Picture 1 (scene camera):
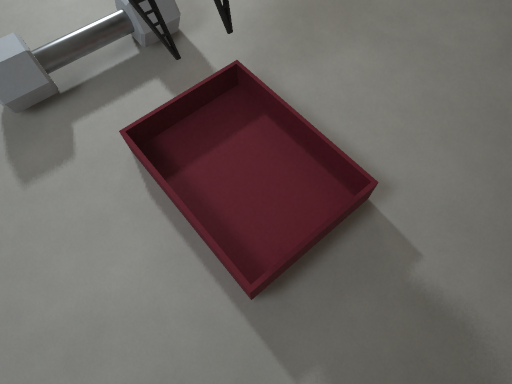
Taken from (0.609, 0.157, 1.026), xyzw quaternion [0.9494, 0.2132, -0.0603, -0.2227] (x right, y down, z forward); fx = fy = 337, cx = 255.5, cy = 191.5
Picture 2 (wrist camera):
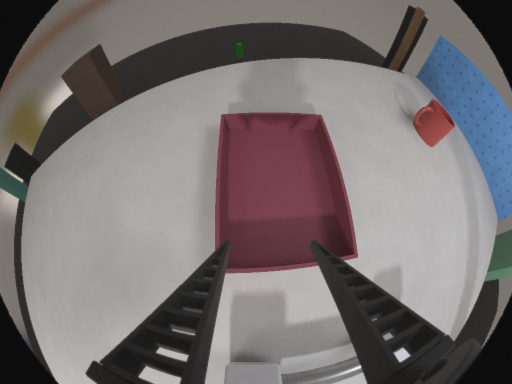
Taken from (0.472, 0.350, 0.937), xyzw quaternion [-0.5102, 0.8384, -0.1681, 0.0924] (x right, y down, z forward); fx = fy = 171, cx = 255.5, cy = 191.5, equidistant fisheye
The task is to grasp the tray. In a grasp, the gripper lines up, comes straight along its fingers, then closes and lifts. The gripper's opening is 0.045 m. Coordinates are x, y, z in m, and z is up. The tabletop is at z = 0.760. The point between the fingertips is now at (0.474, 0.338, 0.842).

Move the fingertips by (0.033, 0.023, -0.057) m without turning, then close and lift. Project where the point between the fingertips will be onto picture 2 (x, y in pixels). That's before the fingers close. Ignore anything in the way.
(224, 228)

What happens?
It's held firmly, and lifts cleanly.
